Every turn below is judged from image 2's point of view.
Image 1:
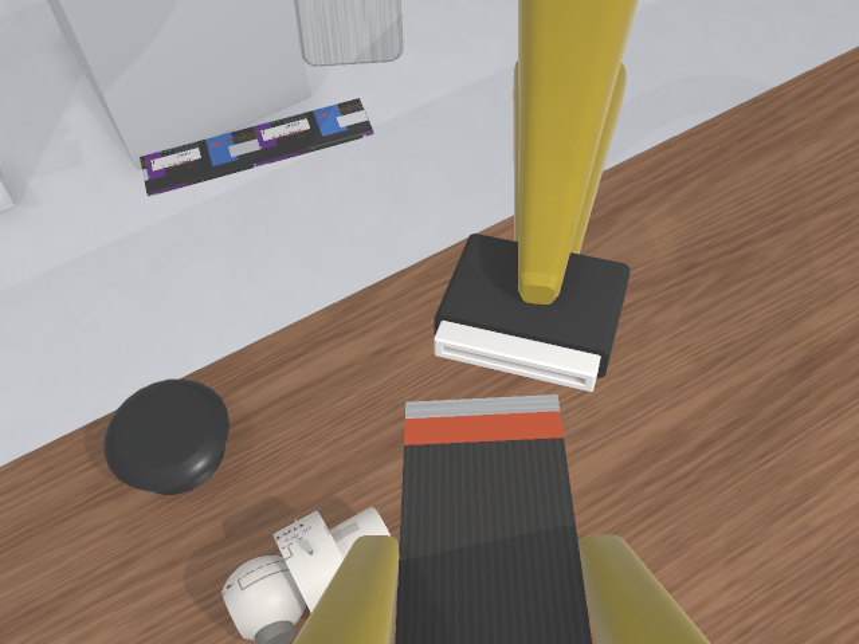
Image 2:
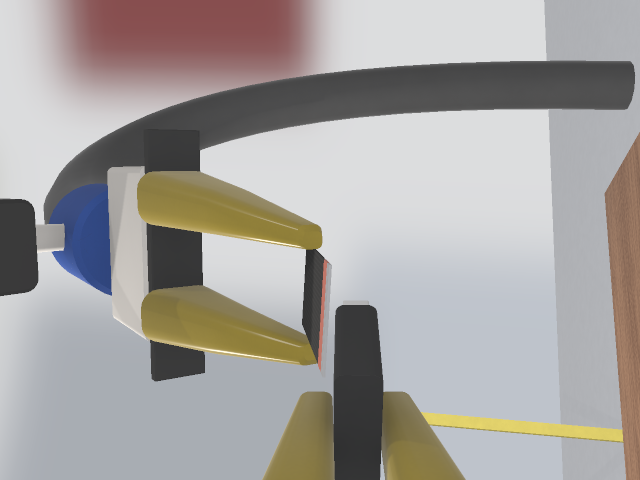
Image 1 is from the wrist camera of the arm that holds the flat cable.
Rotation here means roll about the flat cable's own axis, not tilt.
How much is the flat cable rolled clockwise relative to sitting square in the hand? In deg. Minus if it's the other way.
4
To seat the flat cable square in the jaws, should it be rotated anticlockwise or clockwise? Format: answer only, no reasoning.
Anticlockwise
